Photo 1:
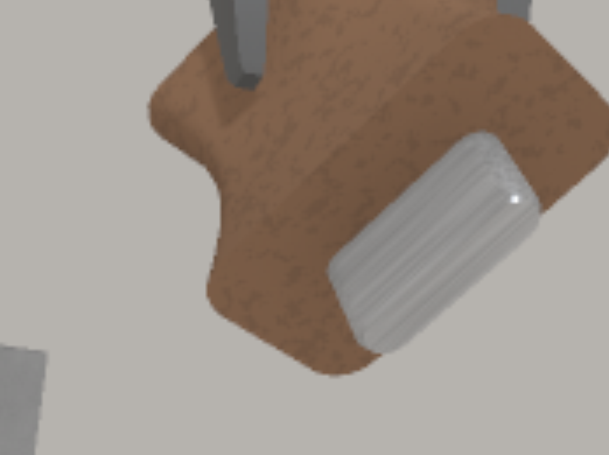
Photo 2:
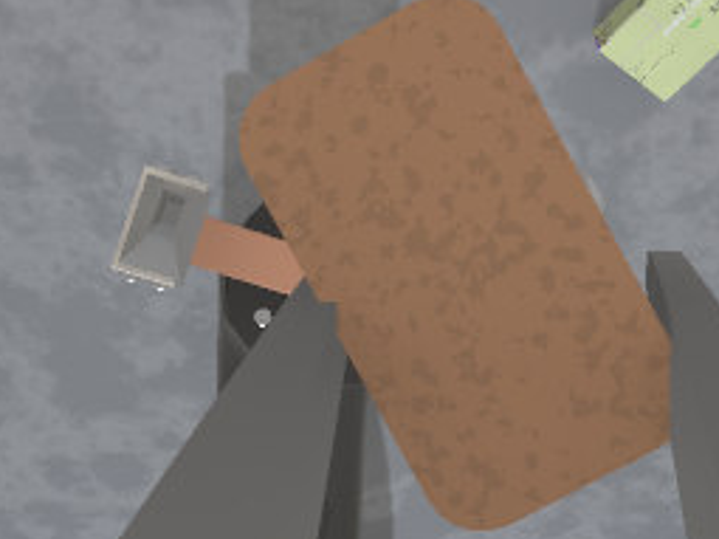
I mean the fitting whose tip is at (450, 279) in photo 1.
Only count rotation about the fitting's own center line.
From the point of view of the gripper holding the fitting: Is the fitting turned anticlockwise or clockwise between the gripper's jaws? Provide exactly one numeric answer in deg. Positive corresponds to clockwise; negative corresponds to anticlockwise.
-29
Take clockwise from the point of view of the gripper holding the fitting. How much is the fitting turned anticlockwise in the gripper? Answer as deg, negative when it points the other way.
+29
